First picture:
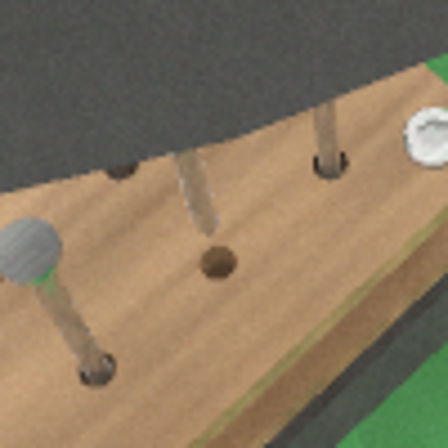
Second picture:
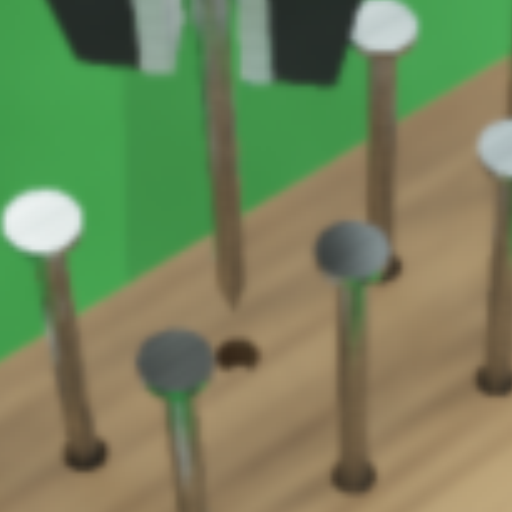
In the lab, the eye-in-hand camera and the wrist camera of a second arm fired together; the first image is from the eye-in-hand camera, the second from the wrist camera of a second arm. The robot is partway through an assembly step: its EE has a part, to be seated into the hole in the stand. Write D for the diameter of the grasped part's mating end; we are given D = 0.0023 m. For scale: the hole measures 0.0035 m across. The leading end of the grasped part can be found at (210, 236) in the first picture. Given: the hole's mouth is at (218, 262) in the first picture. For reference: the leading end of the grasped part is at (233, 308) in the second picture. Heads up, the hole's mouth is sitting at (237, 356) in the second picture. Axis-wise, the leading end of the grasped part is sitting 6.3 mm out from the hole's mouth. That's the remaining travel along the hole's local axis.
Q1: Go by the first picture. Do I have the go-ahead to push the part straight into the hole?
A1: Yes. It's lined up and straight, so push it straight in.
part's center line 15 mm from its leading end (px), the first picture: (188, 162)
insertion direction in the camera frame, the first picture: [0.00, 0.51, 0.86]
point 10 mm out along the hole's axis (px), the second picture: (231, 278)
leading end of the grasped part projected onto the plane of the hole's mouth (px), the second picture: (237, 356)
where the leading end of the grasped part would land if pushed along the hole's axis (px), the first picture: (218, 262)
